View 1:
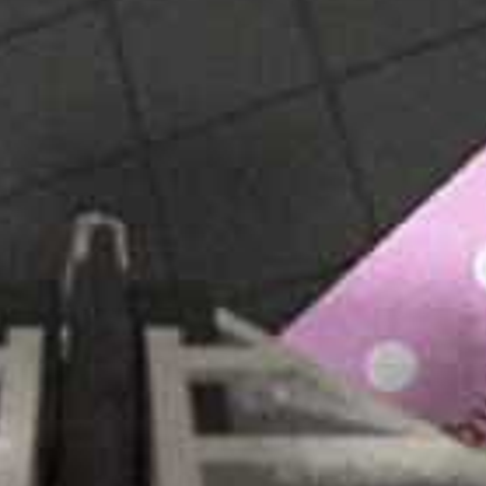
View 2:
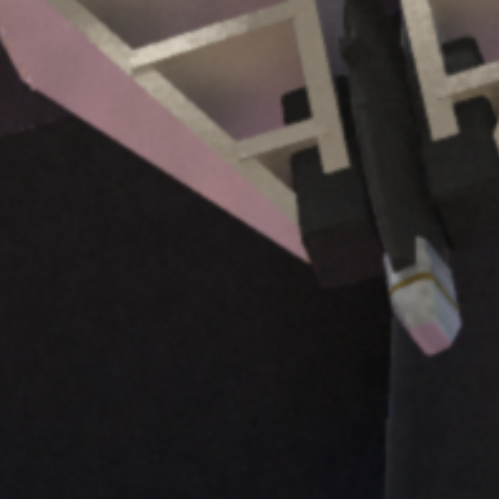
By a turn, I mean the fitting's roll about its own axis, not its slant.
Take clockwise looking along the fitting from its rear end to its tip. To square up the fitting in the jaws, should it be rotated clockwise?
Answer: No

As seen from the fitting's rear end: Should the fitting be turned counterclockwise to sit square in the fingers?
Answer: Yes

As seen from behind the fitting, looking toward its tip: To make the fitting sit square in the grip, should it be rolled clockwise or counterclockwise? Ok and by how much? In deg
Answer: Counterclockwise, 12 deg

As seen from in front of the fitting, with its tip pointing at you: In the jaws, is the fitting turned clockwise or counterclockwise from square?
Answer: Counterclockwise
